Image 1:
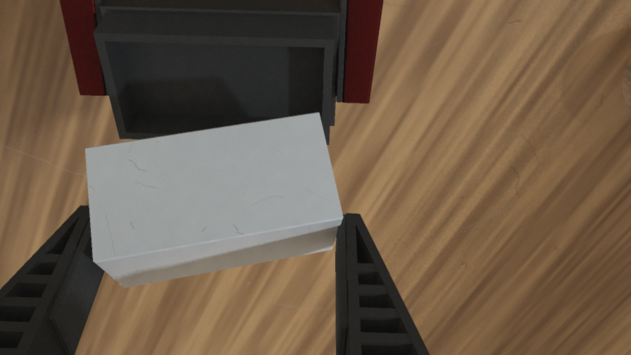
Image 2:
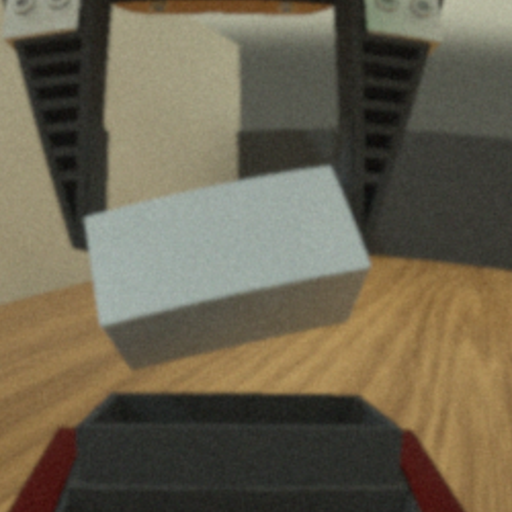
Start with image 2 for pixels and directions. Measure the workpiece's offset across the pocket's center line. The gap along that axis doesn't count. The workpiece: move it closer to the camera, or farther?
Closer
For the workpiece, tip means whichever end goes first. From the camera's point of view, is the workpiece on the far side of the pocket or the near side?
The far side
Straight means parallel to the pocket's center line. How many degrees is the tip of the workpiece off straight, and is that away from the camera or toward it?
26.9°, toward the camera
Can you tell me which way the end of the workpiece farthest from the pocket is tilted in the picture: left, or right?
Left
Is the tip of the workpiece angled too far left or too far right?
Too far right
